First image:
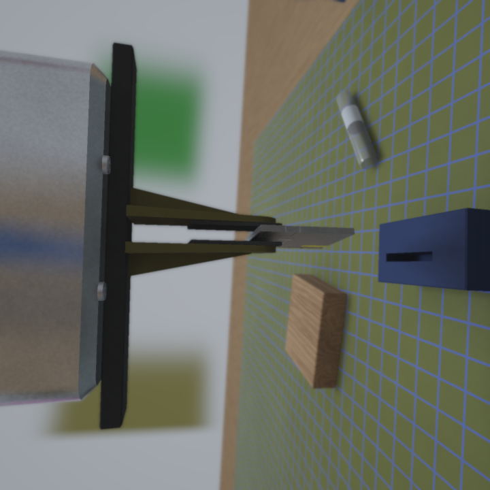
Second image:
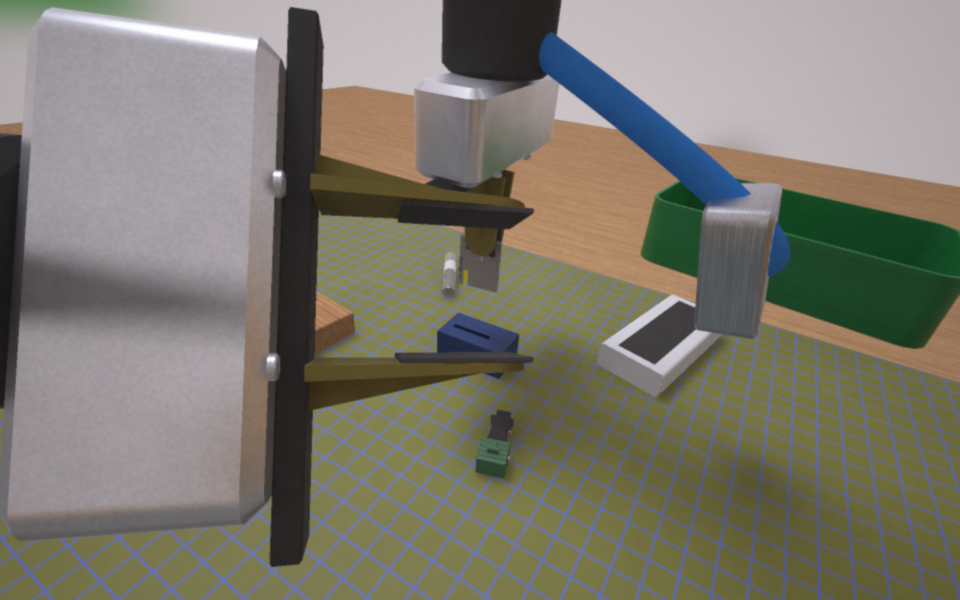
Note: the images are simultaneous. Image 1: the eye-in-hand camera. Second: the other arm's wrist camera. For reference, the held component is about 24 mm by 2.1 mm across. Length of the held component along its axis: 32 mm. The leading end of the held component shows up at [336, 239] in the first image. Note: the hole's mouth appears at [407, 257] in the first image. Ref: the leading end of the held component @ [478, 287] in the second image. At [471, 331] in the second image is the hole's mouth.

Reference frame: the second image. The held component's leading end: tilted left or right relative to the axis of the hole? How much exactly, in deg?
0 degrees

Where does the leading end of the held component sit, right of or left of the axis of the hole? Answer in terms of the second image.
Right

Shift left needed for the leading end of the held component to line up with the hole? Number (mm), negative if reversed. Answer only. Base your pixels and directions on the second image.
2

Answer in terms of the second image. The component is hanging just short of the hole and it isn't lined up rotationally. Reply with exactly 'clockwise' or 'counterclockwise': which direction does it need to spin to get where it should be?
clockwise

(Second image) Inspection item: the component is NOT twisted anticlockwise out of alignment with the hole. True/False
False

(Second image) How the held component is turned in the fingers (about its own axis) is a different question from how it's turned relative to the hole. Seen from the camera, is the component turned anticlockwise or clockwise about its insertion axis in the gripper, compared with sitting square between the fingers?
Anticlockwise

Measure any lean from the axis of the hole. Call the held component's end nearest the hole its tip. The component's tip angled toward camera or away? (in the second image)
away

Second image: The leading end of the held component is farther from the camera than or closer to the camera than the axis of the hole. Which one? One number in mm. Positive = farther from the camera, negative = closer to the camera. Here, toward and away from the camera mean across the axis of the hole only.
4

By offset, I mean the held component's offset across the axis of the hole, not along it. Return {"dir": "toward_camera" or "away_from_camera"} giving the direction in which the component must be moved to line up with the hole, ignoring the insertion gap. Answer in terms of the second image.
{"dir": "toward_camera"}

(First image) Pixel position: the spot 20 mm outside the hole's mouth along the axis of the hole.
[358, 254]

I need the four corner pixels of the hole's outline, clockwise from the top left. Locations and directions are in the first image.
[386, 253], [432, 251], [432, 261], [386, 261]

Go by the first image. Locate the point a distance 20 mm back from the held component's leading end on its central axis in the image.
[284, 237]

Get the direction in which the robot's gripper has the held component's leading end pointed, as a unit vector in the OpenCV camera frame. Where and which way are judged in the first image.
[0.97, 0.02, 0.23]

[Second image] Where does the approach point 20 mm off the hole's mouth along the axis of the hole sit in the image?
[473, 303]

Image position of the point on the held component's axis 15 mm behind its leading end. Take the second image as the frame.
[479, 265]

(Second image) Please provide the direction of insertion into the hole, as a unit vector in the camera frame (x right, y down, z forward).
[-0.06, 0.85, 0.52]

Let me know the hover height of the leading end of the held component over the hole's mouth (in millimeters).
29

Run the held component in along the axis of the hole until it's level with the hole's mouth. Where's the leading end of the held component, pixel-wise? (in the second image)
[475, 327]

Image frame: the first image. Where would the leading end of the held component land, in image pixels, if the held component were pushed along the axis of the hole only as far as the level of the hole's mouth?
[407, 244]
